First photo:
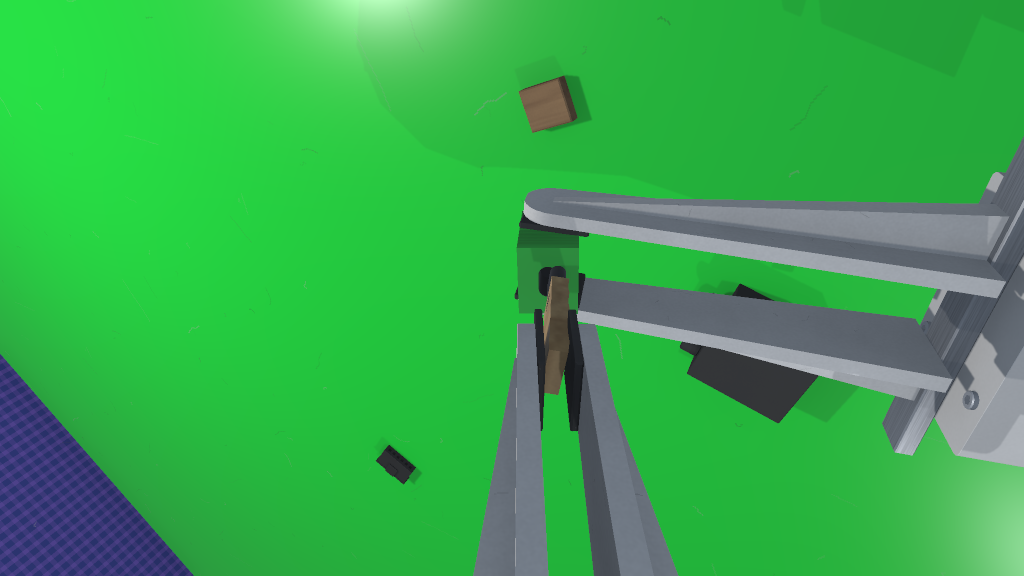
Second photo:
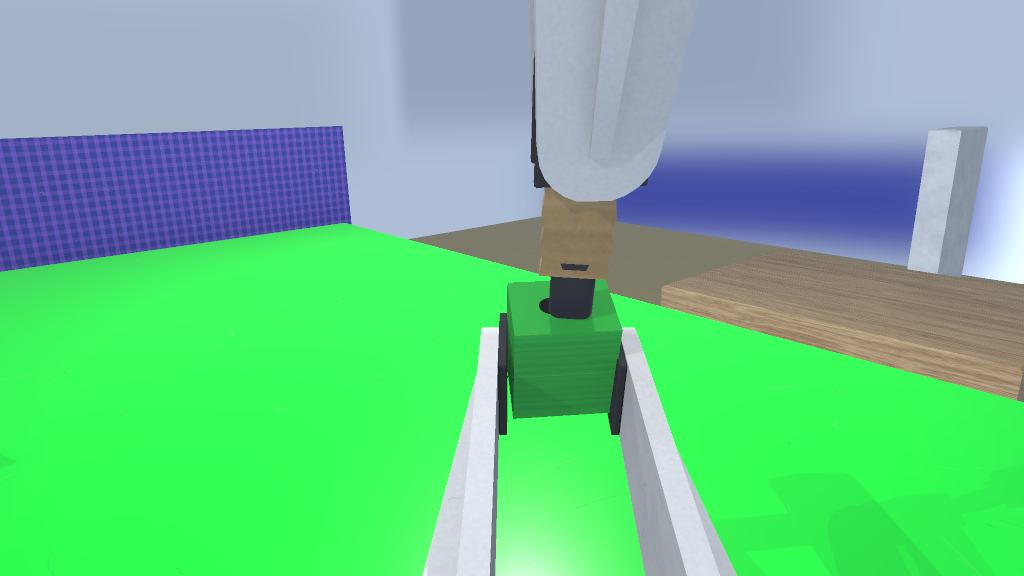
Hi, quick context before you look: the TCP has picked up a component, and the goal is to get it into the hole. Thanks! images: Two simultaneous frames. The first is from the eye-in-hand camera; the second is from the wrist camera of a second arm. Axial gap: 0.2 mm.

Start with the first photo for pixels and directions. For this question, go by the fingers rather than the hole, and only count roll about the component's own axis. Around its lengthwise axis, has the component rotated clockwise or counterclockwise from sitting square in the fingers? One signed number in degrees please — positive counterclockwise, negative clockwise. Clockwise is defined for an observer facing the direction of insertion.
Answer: -7.5
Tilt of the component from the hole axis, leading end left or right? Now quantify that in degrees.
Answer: 0.0°
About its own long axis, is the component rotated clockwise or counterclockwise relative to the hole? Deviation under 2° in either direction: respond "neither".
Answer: clockwise
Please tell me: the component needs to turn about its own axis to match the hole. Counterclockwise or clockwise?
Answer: counterclockwise
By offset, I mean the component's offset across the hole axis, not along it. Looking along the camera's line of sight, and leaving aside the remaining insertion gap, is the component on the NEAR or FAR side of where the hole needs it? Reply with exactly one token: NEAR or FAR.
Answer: NEAR
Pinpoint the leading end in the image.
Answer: (556, 278)
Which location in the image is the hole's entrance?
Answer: (548, 281)
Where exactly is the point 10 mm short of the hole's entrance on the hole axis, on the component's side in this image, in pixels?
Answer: (546, 301)
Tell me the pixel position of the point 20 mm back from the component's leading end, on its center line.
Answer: (555, 319)
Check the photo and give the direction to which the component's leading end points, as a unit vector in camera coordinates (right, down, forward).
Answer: [0.08, -0.51, 0.86]
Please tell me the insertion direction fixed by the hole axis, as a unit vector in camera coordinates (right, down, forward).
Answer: [0.08, -0.51, 0.86]
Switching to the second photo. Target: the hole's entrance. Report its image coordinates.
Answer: (562, 305)
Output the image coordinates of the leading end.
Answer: (570, 312)
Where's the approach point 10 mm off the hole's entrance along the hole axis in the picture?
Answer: (565, 264)
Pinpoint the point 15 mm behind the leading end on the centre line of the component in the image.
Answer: (575, 249)
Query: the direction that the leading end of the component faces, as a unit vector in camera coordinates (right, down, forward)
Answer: [-0.01, 0.79, 0.61]
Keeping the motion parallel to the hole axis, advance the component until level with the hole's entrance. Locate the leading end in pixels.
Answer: (569, 312)
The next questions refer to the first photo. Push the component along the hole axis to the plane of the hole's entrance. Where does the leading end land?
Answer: (556, 278)
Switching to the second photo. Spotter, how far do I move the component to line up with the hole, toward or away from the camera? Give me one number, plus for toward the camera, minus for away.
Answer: -2.1 mm
